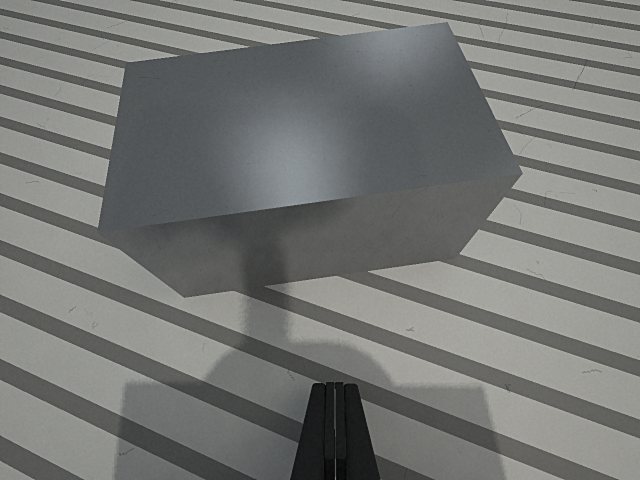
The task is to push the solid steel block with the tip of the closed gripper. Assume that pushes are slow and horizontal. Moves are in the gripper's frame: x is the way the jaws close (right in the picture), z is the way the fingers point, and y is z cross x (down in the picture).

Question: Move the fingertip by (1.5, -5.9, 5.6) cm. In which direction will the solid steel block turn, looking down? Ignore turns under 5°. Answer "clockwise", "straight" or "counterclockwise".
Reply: counterclockwise
